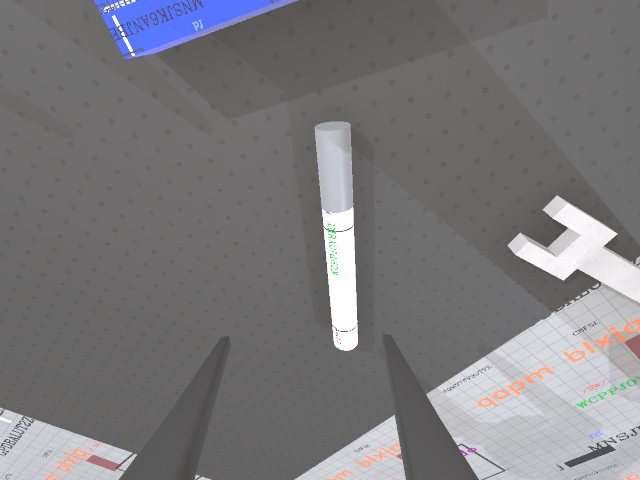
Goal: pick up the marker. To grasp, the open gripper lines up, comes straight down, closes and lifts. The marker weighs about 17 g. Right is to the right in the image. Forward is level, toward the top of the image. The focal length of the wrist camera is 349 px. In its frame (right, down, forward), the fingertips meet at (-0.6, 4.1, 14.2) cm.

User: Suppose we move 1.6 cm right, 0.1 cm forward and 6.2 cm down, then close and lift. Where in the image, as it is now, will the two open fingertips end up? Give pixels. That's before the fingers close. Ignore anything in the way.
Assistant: (283, 253) and (394, 251)

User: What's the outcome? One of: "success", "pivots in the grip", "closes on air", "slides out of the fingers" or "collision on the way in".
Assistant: success

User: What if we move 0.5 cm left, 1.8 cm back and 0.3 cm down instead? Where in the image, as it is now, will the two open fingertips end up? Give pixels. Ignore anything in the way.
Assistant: (225, 363) and (366, 361)

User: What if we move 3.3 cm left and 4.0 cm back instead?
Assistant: (171, 399) and (302, 398)

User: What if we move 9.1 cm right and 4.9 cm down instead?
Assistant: (424, 269) and (544, 267)

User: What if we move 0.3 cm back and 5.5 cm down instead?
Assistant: (253, 267) and (367, 265)

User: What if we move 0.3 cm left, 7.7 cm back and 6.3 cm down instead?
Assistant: (262, 347) and (353, 346)

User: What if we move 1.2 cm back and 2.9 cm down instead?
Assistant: (246, 313) and (371, 311)

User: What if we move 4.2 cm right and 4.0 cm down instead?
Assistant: (331, 280) and (455, 277)
